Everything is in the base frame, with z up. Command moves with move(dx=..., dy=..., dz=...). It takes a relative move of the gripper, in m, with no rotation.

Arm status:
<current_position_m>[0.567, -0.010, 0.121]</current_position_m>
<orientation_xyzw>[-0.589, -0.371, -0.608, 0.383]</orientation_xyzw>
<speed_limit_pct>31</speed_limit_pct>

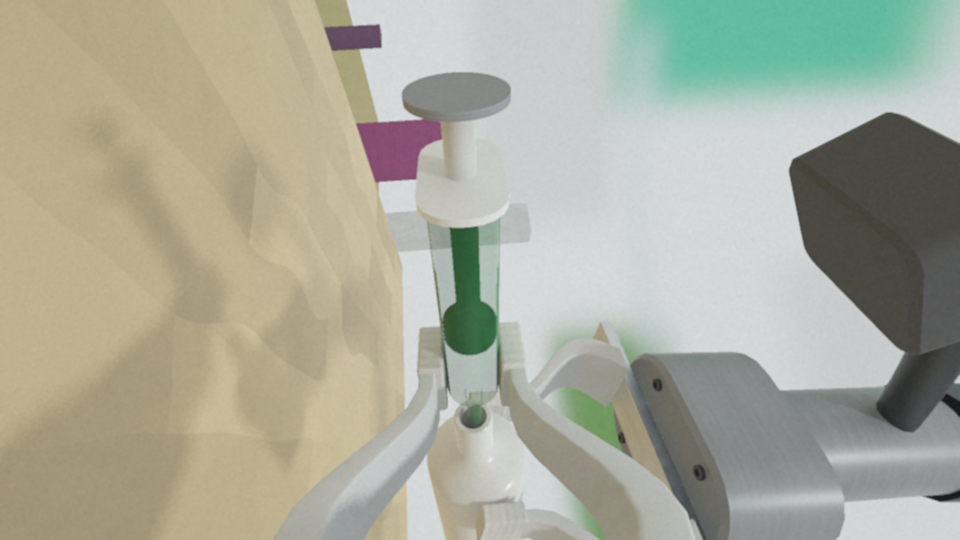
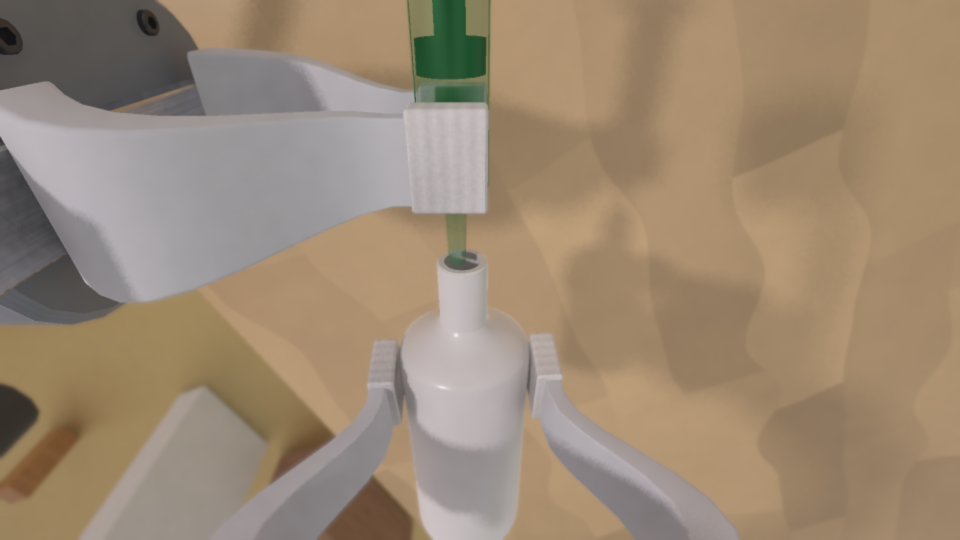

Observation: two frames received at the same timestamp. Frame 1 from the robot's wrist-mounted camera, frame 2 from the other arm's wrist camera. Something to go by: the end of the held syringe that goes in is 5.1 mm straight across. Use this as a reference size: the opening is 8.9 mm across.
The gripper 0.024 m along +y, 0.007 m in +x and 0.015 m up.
move(dx=0.007, dy=0.024, dz=0.015)

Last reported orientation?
[-0.589, -0.371, -0.608, 0.383]
